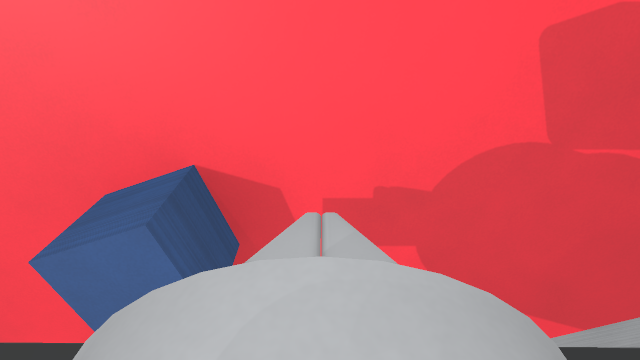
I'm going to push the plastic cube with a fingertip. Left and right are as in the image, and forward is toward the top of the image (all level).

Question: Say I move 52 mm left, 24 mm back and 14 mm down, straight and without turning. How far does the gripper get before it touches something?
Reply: About 28 mm
